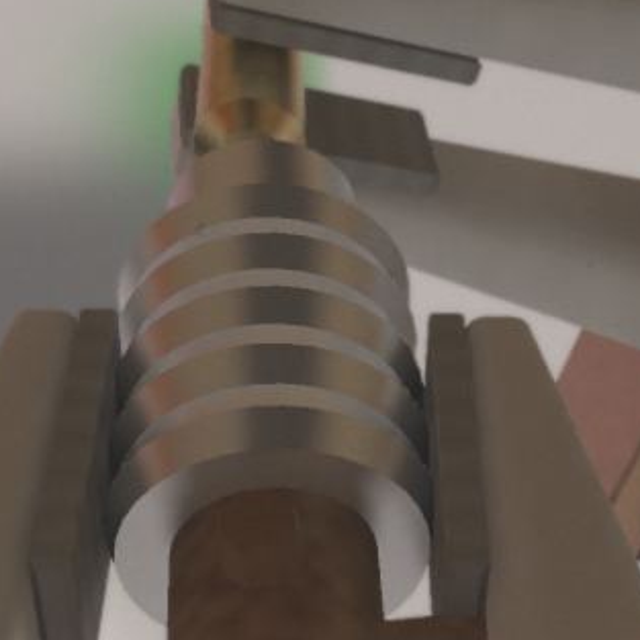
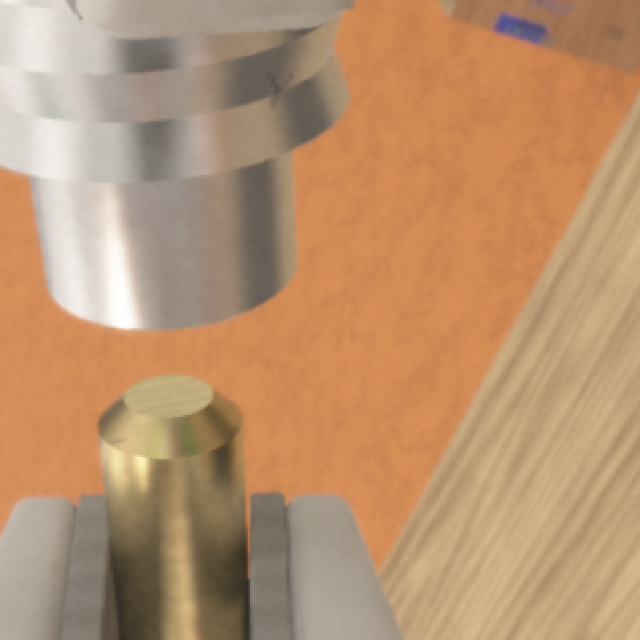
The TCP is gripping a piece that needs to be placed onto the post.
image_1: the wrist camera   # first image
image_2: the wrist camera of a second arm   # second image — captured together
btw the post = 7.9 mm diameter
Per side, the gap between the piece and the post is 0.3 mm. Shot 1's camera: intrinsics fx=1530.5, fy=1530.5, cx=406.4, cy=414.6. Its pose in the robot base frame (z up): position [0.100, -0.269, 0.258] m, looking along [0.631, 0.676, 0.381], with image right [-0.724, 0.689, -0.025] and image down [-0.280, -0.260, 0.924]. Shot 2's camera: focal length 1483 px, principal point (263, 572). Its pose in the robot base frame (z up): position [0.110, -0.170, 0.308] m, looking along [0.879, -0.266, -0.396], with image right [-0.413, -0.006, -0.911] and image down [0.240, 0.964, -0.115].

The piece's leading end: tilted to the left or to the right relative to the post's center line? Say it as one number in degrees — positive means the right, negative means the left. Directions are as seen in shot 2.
2
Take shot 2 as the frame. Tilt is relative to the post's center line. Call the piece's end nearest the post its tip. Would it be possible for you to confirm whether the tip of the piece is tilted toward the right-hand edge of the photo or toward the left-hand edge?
It is tilted toward the right-hand edge.
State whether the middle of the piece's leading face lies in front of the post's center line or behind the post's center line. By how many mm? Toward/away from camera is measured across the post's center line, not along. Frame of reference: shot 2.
0.9 mm in front
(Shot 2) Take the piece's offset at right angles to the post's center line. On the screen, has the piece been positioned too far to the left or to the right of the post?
It has been positioned too far to the right.
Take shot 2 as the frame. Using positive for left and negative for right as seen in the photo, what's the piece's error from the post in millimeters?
-0.6 mm
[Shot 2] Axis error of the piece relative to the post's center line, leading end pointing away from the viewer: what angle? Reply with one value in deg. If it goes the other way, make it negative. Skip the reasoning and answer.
2
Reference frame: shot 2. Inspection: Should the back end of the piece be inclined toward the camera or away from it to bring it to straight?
The back end should be inclined 2° away from the camera.
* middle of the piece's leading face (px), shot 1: (263, 215)
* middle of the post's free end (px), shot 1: (249, 159)
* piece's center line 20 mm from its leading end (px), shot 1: (270, 432)
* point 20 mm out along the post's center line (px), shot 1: (244, 344)
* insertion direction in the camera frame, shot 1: [-0.06, -0.68, 0.73]
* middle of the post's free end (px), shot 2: (168, 396)
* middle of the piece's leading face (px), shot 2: (172, 273)
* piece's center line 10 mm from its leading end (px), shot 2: (152, 74)
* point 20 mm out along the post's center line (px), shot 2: (141, 6)
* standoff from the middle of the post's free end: 7.4 mm
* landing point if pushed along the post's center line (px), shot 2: (181, 403)
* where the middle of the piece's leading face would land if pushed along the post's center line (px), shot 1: (264, 153)
